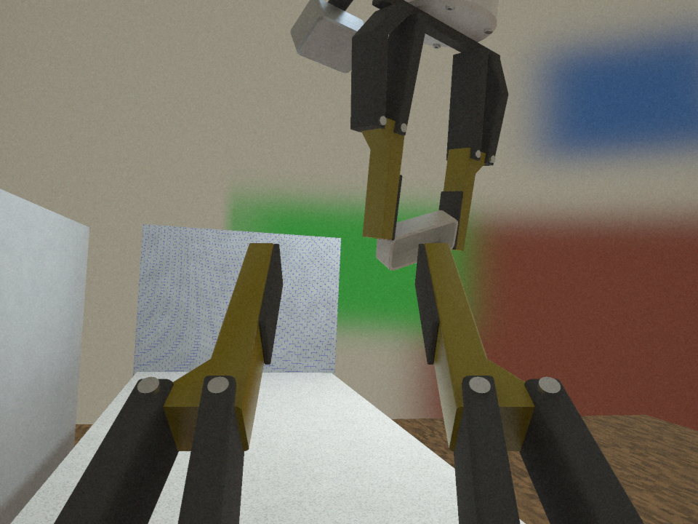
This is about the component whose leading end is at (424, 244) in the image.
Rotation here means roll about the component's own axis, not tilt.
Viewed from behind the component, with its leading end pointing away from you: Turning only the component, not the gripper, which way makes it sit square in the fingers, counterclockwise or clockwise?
counterclockwise

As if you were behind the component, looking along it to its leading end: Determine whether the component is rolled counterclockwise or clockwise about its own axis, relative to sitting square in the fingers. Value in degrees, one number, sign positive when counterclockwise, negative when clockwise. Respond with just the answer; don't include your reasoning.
-23

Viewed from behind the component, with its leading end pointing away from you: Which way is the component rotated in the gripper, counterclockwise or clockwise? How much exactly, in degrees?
clockwise, 23°

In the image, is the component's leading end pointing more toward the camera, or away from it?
toward
